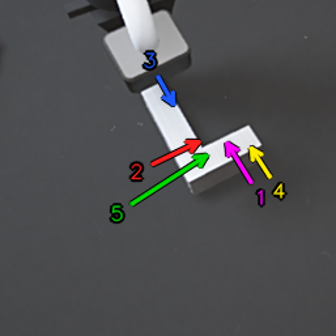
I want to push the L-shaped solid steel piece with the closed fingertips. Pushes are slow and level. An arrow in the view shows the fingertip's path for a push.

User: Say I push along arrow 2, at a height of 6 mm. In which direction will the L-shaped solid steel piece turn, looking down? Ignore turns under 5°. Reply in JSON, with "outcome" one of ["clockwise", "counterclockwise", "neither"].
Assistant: {"outcome": "neither"}
